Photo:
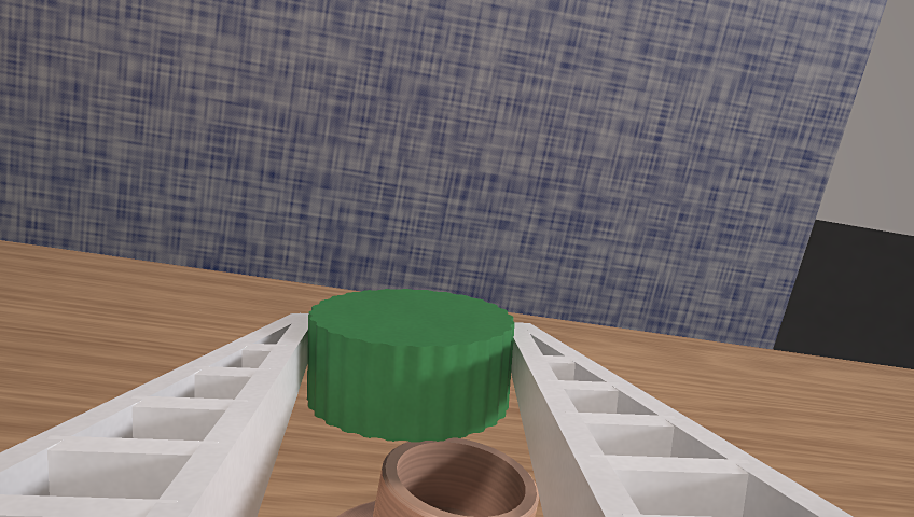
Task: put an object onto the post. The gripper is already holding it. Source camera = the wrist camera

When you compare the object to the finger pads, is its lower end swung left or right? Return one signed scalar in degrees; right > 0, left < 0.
0
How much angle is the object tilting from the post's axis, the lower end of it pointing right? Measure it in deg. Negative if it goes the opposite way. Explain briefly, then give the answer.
Lower end at [408, 399]
10 mm back along its center line: [411, 346]
If it were straight, that would be at [418, 348]
The difference has a component of 7.8 px left
At about 5.67 px/mm, that's 7.8 / 5.67 = 1.4 mm
Its upper end leans asin(1.4 / 10) = 8° that way, so its lower end points right
Final answer: 8
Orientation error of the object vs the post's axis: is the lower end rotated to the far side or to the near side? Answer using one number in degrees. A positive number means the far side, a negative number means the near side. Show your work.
Lower end at [408, 399]
10 mm back along its center line: [411, 346]
If it were straight, that would be at [418, 348]
The difference has a component of 1.7 px to the far side
At about 2.27 px/mm, that's 1.7 / 2.27 = 0.7 mm
Its upper end leans asin(0.7 / 10) = 4° that way, so its lower end points to the near side
Final answer: -4
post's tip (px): [461, 476]
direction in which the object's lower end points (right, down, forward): [-0.06, 0.98, 0.21]
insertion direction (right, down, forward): [-0.19, 0.94, 0.29]
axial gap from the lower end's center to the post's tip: 13.7 mm
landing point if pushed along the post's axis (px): [395, 465]
